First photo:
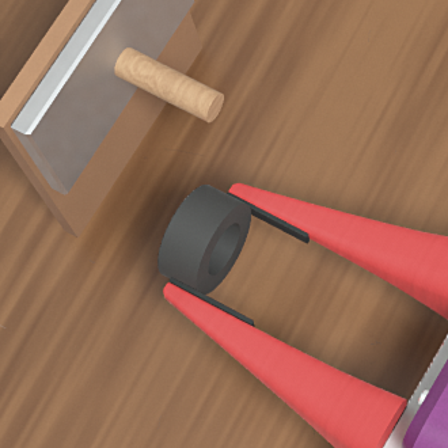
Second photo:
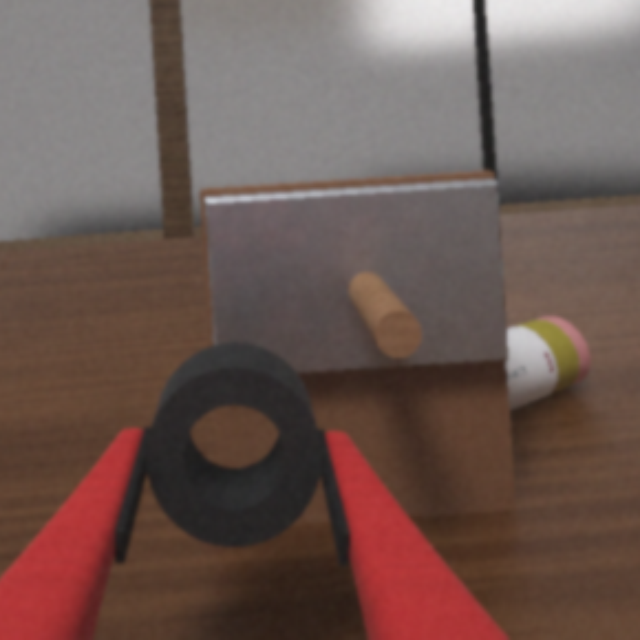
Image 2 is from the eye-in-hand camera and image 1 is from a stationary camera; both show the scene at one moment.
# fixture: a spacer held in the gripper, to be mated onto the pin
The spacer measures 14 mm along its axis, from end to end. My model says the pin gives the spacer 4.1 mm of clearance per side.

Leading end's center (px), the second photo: (234, 421)
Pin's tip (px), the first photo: (215, 108)

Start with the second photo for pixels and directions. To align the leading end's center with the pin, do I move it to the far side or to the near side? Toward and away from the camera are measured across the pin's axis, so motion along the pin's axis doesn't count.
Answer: Near side

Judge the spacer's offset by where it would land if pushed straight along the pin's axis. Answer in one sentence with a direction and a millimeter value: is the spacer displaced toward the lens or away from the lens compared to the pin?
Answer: It is displaced 3.4 mm away from the lens.
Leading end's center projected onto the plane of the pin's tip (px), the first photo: (161, 217)
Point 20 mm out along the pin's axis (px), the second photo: (425, 371)
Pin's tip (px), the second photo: (398, 334)
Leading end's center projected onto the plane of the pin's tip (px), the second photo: (235, 401)
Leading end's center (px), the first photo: (185, 229)
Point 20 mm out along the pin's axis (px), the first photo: (270, 135)
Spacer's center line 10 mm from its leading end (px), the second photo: (234, 445)
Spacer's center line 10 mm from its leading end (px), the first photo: (213, 243)

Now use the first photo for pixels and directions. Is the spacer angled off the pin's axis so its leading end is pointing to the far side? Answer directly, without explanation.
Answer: Yes

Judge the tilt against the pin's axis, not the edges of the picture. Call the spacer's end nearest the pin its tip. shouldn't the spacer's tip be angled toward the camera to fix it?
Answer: yes
